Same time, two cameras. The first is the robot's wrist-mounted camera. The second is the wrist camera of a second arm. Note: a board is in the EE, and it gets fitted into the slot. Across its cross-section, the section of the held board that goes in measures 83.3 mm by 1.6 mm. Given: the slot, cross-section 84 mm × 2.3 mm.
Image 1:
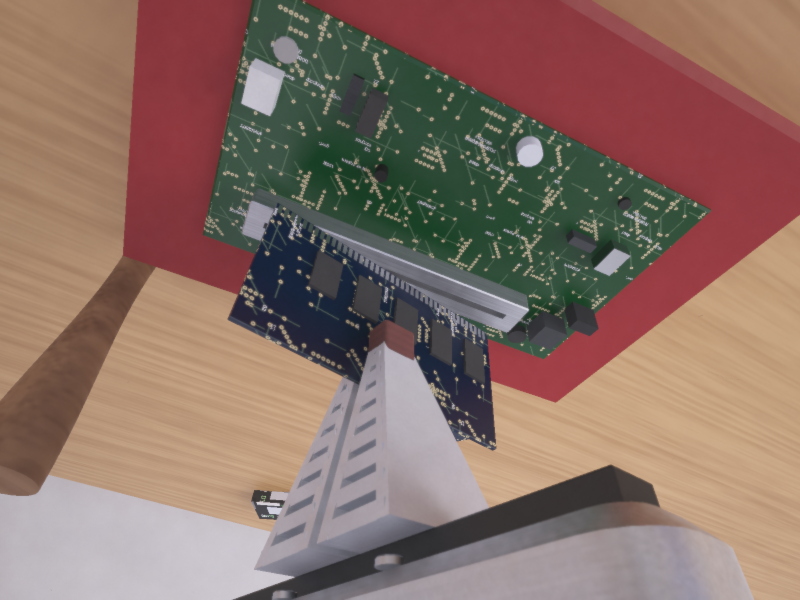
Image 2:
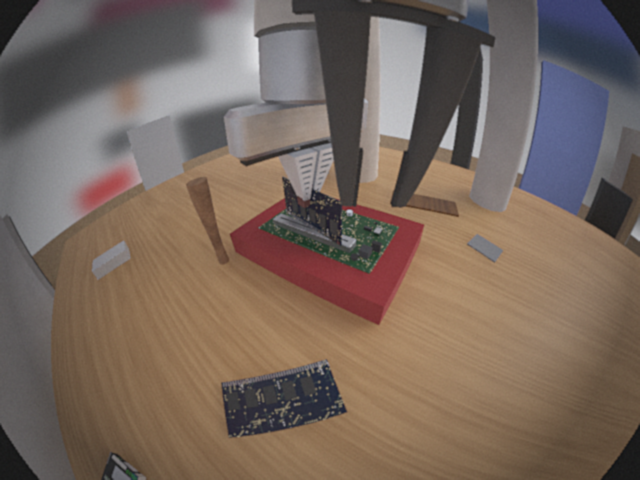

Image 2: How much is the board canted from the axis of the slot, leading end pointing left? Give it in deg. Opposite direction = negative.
0
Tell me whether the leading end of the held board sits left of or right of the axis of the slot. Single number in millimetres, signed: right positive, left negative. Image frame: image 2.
0.0
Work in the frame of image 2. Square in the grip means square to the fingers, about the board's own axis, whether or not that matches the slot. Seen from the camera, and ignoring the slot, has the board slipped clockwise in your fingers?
No
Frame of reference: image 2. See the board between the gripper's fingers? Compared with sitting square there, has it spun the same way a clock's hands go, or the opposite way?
It has spun the opposite way to a clock's hands, by 2°.
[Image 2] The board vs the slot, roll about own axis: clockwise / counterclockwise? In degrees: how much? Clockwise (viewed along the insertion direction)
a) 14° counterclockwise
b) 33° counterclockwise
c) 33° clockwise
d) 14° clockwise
d
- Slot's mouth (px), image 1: [392, 274]
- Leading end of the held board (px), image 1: [392, 276]
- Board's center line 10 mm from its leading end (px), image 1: [389, 298]
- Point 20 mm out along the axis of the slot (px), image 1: [387, 320]
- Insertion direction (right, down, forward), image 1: [0.06, -0.71, 0.70]
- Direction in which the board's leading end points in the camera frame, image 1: [0.06, -0.71, 0.71]
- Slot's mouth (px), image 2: [311, 228]
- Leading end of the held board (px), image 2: [311, 227]
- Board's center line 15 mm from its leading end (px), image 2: [310, 214]
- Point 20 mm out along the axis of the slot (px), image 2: [309, 211]
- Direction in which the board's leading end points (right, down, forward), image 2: [0.04, 0.79, 0.61]
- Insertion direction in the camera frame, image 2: [0.05, 0.79, 0.61]
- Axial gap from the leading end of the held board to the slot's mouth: 0.9 mm
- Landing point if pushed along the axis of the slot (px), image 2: [311, 228]
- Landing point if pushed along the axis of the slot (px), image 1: [392, 274]
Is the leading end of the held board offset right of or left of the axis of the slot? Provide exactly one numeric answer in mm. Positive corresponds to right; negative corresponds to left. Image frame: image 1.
0.0
